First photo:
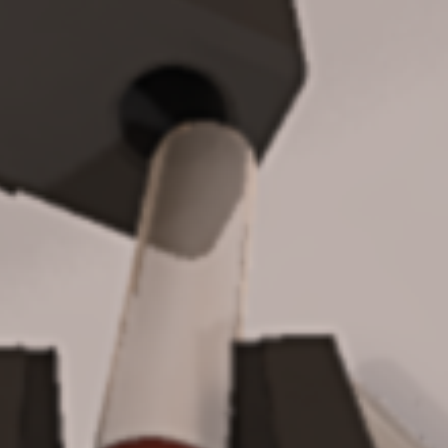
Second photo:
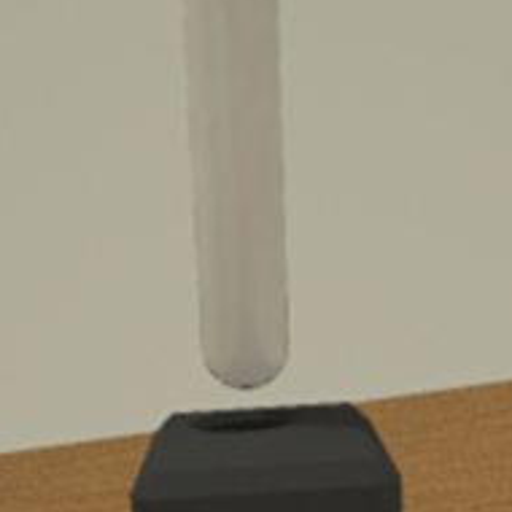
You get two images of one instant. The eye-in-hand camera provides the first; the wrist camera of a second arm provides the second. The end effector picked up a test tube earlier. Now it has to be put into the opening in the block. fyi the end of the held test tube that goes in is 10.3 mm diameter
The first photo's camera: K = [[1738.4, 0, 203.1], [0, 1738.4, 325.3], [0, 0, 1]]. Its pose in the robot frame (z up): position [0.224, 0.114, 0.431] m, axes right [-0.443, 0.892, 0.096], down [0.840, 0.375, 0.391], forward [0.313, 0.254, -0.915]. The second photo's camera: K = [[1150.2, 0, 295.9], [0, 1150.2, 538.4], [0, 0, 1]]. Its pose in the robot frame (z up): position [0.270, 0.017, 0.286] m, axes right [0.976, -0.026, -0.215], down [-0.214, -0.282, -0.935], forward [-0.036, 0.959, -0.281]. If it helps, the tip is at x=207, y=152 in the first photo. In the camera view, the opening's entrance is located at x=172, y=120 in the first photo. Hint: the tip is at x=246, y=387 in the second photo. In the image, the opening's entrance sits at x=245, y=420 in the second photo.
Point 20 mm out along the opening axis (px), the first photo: x=174, y=213
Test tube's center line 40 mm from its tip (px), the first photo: x=176, y=364
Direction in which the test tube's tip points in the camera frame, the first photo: [0.06, -0.51, 0.86]
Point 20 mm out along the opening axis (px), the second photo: x=232, y=241
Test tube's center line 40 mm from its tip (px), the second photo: x=230, y=14
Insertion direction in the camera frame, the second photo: [0.06, 0.96, 0.28]
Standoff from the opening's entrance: 3.2 mm
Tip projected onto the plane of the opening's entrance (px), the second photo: x=248, y=414
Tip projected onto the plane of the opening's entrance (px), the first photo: x=206, y=139

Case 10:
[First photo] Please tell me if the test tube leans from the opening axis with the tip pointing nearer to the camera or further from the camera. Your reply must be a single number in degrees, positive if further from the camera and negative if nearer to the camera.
1

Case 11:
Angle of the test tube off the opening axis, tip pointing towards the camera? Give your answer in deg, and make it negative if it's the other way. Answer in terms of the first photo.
-1

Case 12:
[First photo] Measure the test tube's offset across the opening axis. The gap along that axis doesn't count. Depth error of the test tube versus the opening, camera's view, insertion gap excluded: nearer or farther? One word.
farther

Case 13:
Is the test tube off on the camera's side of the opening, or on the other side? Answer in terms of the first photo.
the other side

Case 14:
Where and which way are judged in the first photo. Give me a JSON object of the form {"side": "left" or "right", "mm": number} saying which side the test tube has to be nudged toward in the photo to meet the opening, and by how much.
{"side": "left", "mm": 3.4}

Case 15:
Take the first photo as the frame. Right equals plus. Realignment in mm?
-3.4 mm
